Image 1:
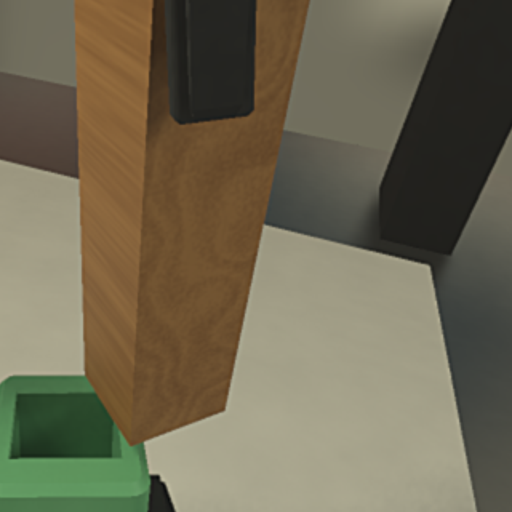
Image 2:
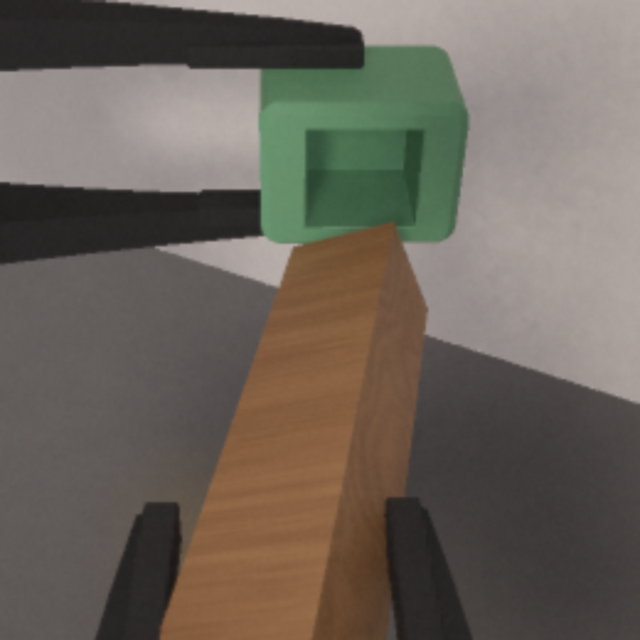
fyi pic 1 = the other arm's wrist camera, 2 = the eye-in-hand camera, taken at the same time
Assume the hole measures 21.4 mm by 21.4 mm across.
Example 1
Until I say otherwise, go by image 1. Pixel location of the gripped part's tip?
[152, 392]

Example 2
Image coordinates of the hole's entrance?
[66, 422]

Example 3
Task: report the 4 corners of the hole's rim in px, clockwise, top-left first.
[17, 392], [114, 391], [122, 457], [9, 457]

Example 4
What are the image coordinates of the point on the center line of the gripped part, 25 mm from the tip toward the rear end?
[160, 293]

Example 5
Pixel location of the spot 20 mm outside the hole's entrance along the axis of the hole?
[66, 338]

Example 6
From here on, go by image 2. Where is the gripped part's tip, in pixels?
[361, 278]

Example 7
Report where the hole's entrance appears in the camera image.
[363, 180]

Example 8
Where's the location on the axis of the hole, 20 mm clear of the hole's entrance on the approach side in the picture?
[371, 242]

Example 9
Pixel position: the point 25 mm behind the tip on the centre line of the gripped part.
[342, 360]

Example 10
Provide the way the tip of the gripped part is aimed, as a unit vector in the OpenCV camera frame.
[0.16, -0.58, 0.80]

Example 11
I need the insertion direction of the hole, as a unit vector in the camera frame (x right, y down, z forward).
[-0.05, -0.63, 0.78]

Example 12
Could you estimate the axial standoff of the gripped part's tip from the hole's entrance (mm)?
8

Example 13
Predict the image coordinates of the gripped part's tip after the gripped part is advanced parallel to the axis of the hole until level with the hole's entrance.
[358, 254]

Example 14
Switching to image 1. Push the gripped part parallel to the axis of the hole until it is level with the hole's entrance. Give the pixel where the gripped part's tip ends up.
[149, 422]

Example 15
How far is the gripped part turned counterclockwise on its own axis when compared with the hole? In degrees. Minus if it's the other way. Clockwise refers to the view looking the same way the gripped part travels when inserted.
23

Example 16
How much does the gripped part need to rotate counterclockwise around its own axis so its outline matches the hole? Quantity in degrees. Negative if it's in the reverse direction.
-23

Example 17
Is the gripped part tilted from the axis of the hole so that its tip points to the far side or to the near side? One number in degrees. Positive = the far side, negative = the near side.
12

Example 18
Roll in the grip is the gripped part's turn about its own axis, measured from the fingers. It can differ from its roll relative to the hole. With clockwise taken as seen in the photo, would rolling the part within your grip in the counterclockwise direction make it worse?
Yes

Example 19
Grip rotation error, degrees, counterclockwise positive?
+22°

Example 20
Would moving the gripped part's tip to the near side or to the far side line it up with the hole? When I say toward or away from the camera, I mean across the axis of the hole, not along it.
near side

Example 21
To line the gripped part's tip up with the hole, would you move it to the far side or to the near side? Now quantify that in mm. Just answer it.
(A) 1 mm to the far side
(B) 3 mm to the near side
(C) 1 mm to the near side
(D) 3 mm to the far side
C

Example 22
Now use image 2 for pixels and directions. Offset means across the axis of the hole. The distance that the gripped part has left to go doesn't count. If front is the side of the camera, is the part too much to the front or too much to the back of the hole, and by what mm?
Too much to the back, 17 mm.
